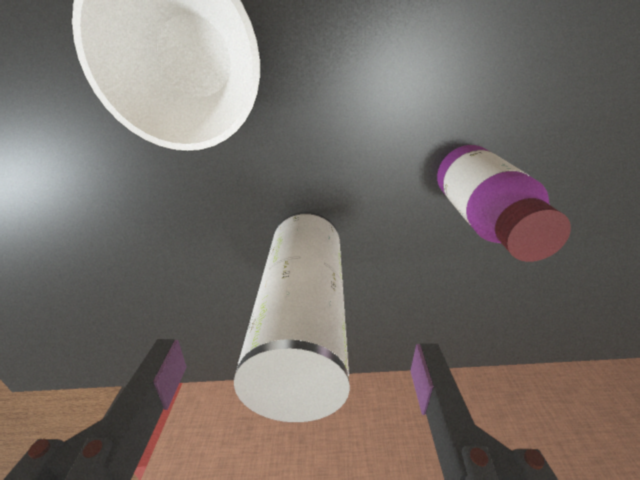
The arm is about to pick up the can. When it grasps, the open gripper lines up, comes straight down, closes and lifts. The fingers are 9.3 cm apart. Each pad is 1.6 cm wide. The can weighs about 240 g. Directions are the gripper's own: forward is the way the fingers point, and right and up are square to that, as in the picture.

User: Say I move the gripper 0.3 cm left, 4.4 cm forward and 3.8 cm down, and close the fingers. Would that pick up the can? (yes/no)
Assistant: yes
